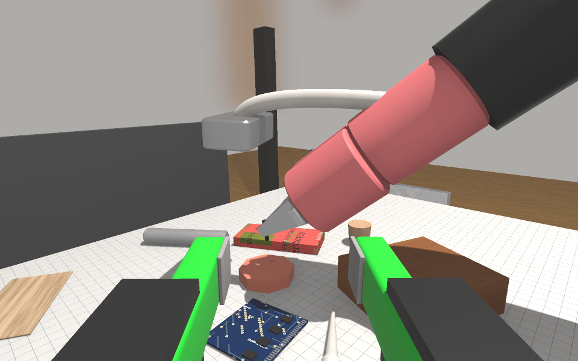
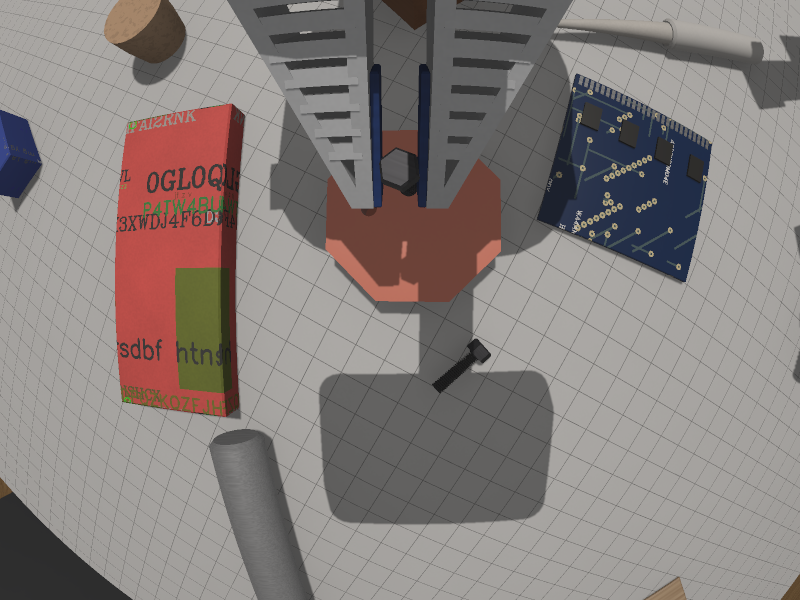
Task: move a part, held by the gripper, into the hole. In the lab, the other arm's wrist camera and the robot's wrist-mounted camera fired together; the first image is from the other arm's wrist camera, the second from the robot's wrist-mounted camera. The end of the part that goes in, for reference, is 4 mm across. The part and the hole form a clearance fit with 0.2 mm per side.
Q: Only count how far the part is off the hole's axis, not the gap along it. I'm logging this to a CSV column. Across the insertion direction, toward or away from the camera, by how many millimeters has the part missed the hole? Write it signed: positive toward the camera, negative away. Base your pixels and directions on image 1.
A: 10.9

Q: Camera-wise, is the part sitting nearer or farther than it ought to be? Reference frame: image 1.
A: nearer

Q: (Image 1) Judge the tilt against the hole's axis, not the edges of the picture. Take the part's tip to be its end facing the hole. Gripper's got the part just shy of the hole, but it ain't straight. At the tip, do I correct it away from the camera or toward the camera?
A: Away

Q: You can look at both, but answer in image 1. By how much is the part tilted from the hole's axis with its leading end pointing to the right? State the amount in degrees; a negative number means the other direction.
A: 1

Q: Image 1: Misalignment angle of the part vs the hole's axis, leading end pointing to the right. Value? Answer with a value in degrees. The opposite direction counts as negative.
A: 1
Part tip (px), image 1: (267, 240)
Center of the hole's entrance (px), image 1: (272, 260)
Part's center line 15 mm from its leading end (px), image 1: (266, 224)
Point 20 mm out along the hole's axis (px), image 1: (271, 241)
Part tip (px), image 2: (408, 187)
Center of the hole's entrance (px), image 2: (368, 208)
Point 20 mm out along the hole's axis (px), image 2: (357, 193)
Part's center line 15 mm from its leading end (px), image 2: (400, 172)
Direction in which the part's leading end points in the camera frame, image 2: [0.11, -0.09, 0.99]
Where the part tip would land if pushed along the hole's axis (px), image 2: (412, 208)
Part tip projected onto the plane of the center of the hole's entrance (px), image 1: (268, 266)

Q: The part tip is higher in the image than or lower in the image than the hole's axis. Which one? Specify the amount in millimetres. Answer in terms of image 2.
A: Lower, 0.3 mm
